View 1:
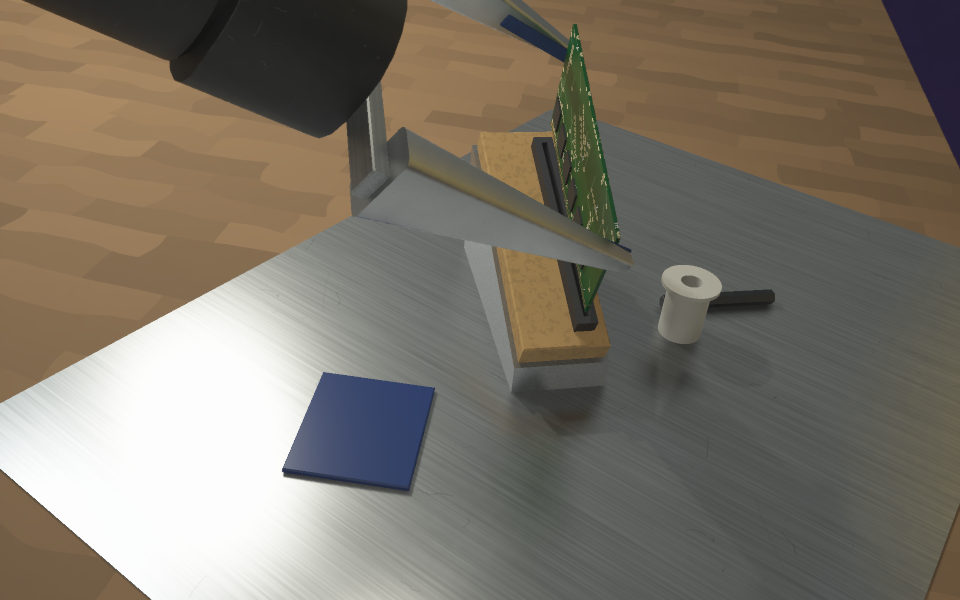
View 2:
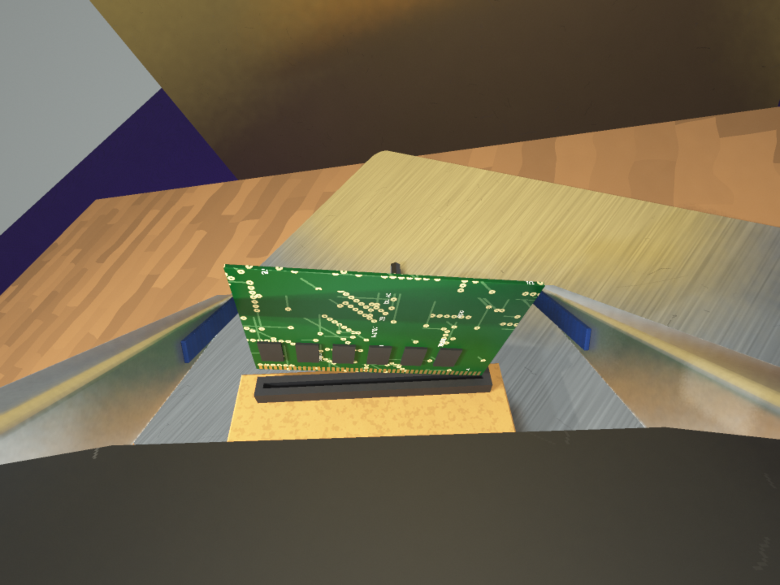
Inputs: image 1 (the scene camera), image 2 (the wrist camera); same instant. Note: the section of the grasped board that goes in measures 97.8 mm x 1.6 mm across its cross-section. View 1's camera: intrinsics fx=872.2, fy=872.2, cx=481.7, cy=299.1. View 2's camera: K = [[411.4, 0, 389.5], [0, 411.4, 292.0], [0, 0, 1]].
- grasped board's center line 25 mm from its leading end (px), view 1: (577, 183)
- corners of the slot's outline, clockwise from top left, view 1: (542, 144), (547, 144), (588, 312), (582, 313)
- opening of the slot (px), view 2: (373, 380)
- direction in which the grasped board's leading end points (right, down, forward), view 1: [-0.06, 0.41, 0.91]
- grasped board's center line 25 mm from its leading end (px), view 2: (377, 343)
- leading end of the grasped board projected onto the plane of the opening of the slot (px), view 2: (373, 380)
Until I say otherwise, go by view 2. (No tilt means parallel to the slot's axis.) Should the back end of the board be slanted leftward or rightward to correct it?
It should be slanted leftward.
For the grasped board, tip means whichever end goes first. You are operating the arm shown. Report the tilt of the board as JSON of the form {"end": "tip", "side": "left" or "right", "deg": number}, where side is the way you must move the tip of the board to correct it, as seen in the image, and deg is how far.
{"end": "tip", "side": "right", "deg": 7}
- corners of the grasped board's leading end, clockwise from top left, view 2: (263, 365), (475, 372), (475, 375), (262, 369)
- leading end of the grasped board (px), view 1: (568, 212)
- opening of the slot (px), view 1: (563, 223)
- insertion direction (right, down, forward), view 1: [-0.14, 0.53, 0.84]
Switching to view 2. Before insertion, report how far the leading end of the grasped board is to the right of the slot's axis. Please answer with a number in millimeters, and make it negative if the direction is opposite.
-0.2
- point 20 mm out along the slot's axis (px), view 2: (371, 356)
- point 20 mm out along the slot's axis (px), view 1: (573, 196)
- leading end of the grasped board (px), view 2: (372, 370)
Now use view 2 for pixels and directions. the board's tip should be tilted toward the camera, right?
yes
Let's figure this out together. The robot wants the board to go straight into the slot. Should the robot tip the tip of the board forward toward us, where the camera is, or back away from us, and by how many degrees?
Forward toward us, 6 degrees.
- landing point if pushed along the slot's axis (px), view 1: (564, 223)
